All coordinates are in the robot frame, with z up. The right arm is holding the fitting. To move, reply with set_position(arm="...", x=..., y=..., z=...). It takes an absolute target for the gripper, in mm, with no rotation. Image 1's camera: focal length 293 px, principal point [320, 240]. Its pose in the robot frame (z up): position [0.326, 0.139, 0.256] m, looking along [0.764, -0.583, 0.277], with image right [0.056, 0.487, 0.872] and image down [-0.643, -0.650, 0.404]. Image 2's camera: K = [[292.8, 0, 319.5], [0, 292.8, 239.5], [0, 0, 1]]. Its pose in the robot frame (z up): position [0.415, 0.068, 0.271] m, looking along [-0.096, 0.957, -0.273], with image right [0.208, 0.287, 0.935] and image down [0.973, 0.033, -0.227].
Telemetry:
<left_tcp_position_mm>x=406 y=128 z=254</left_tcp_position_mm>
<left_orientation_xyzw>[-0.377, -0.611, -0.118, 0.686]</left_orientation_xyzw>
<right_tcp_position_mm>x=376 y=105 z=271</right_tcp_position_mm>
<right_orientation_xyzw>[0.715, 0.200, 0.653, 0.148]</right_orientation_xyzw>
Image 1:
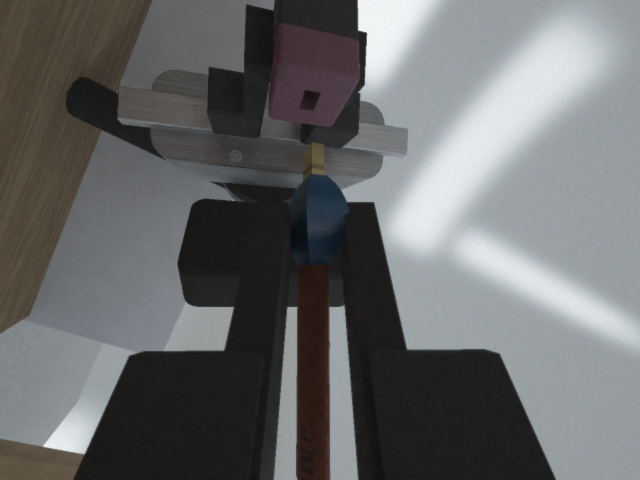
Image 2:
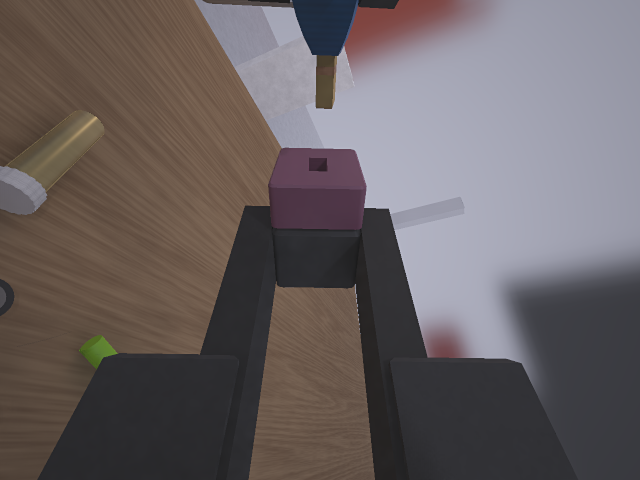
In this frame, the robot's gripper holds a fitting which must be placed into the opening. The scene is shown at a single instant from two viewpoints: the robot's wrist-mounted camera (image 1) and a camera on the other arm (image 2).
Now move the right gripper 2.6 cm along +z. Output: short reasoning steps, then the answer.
Now at x=376 y=105 z=271
Move by x=0 y=0 z=26
x: 376 + 0 = 376
y: 105 + 0 = 105
z: 271 + 26 = 297
Answer: set_position(arm="right", x=376, y=105, z=297)

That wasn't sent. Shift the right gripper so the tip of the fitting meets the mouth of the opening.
set_position(arm="right", x=383, y=111, z=266)

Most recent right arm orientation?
[0.715, 0.200, 0.653, 0.148]
